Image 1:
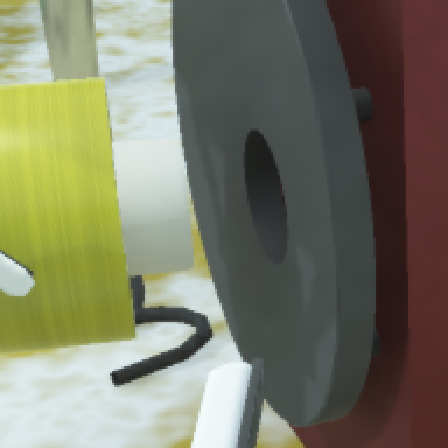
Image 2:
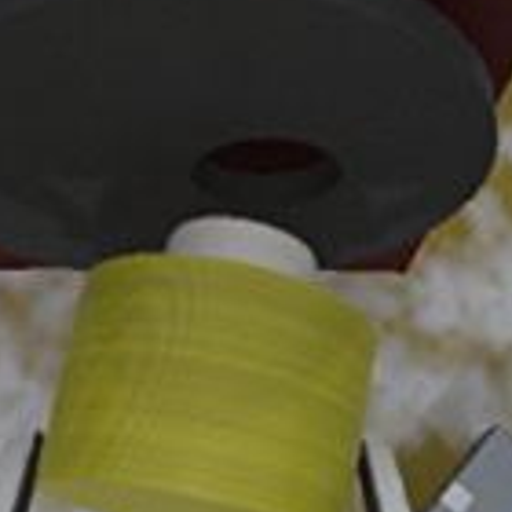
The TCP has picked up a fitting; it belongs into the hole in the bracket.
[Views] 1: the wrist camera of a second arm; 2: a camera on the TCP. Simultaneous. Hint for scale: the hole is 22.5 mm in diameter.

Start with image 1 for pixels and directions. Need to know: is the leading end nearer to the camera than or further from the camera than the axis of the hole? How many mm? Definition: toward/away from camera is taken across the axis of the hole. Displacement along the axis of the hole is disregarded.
further, 3.3 mm

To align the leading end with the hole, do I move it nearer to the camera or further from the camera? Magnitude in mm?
nearer, 3.3 mm

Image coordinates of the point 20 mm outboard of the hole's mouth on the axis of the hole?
[145, 218]

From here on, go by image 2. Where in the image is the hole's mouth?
[266, 175]

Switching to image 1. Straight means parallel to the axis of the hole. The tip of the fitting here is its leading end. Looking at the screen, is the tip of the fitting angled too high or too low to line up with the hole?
Too low

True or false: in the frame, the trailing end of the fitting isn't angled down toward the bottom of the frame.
True

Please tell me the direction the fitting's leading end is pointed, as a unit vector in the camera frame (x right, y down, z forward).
[0.98, -0.12, 0.18]

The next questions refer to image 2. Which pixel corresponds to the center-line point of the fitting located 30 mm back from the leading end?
[201, 450]

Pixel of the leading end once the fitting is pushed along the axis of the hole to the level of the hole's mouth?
[243, 175]

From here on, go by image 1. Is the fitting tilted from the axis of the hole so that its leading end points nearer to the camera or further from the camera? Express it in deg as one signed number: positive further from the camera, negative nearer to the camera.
-10

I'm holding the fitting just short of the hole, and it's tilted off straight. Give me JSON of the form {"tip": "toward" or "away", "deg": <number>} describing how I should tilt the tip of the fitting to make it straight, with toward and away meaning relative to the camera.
{"tip": "away", "deg": 10}

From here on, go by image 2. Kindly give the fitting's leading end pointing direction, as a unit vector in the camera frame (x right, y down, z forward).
[0.19, -0.96, 0.20]

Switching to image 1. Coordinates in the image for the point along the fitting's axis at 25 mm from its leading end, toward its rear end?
[29, 218]

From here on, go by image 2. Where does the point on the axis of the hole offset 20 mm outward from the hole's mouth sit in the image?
[268, 299]

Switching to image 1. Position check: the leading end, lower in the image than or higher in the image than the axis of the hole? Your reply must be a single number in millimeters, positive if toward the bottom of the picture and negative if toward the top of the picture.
-1.2

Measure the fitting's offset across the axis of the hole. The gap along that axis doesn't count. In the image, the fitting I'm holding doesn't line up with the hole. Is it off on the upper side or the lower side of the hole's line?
upper

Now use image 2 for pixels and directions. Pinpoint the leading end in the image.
[243, 250]

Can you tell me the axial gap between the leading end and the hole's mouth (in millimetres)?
12.4 mm

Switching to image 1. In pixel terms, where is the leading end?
[186, 203]

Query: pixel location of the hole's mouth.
[265, 197]

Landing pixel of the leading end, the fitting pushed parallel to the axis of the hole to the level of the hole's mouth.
[258, 191]
